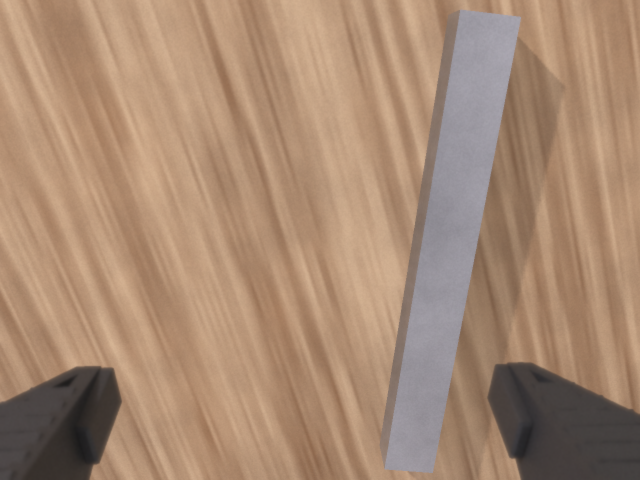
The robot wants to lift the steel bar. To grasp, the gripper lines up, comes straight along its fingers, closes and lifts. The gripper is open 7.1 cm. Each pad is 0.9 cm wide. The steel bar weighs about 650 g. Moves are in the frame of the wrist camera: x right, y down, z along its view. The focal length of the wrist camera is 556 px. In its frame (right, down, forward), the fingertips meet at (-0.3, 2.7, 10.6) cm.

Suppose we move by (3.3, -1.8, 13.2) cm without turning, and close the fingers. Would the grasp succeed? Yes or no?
Yes

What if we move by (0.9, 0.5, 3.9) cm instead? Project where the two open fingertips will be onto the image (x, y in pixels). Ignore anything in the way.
(207, 364) and (478, 361)

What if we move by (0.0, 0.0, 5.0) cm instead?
(183, 337) and (435, 335)
